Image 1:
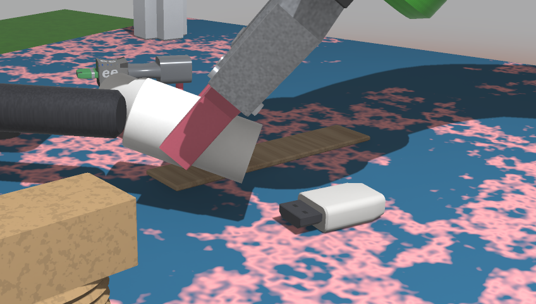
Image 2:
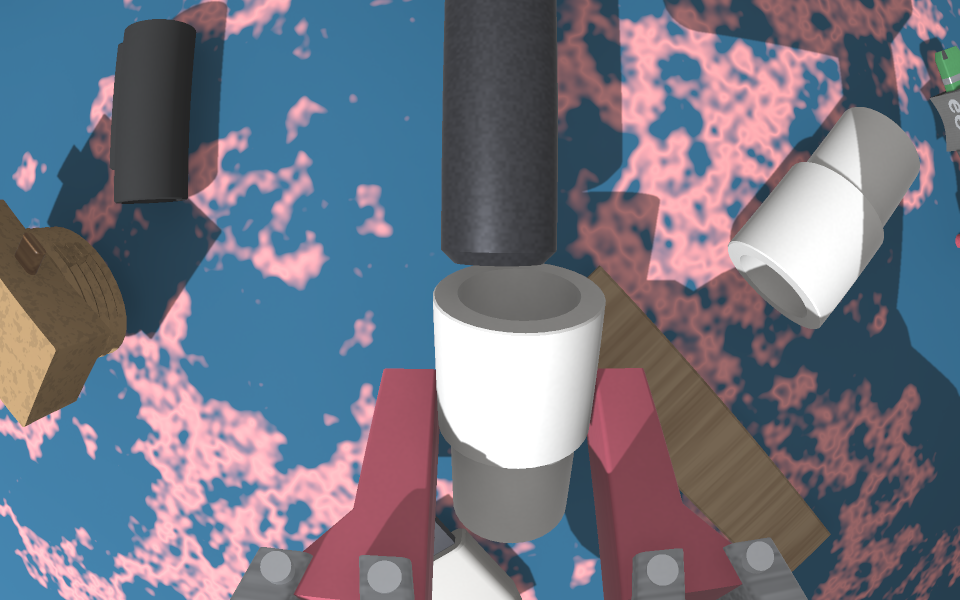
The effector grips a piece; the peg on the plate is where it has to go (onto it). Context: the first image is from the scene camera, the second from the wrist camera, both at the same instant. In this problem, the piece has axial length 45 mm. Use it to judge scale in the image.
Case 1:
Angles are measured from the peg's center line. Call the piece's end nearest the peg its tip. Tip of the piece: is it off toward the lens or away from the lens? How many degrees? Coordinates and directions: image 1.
Toward the lens, 6°
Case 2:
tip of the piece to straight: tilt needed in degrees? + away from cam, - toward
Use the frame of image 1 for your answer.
+6°
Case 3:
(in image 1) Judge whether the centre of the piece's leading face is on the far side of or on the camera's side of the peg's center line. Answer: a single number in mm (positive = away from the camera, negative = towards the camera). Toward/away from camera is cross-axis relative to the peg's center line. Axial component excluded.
3.0
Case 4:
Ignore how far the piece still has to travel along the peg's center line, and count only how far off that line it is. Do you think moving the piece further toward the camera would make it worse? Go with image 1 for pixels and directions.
No
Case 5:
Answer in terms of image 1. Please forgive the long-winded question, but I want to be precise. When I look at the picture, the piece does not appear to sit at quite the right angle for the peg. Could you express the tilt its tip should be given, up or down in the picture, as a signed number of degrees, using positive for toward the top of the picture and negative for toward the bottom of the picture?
-16°
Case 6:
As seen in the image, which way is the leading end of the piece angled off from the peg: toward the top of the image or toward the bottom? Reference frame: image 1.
top
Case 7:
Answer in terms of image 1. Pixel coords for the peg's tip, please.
(121, 114)
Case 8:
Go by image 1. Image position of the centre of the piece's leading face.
(135, 112)
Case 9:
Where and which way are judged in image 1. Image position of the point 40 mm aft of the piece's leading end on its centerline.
(238, 149)
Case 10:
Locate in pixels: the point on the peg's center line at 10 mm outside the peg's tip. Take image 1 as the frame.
(148, 116)
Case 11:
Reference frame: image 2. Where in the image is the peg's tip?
(498, 262)
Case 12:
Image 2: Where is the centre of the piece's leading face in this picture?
(519, 292)
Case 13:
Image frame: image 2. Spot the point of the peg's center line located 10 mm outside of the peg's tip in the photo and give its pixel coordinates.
(497, 327)
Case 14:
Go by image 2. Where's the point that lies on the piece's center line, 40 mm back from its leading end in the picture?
(510, 480)
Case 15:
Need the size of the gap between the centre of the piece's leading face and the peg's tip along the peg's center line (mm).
4.5 mm
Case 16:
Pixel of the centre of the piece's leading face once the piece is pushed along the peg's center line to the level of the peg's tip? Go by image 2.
(519, 263)
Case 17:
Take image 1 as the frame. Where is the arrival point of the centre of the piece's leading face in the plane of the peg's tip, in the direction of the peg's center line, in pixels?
(123, 111)
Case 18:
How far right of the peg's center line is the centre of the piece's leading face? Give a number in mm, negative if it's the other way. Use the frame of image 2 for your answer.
3.3
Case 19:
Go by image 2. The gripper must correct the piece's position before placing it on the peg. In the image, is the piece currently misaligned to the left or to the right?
To the right
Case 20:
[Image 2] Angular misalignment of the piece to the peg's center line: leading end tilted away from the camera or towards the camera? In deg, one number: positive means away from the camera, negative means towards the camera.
-17
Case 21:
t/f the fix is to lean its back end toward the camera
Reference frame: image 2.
true
